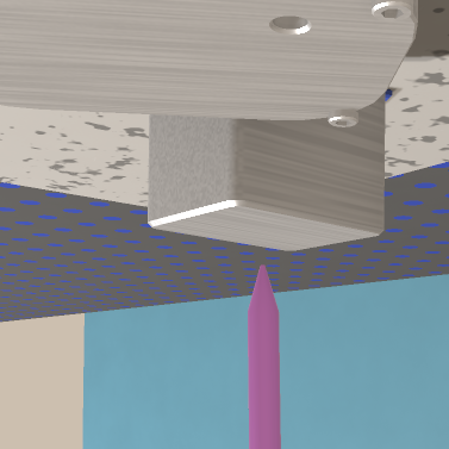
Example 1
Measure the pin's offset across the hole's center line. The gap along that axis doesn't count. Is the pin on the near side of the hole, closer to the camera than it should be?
No
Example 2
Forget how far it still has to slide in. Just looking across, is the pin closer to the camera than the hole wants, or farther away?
farther away
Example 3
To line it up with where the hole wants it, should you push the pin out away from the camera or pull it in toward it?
Pull in
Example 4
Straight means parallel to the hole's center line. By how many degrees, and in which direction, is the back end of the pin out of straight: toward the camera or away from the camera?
5°, toward the camera
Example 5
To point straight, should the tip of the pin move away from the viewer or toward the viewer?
toward
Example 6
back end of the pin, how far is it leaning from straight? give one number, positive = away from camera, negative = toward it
-5°
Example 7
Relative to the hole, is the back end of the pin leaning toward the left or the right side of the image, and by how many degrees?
Toward the right side, 2 degrees
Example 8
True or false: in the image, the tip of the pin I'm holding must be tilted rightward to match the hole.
True
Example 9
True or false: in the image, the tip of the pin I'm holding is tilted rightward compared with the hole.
False
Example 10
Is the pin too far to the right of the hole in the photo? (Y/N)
N
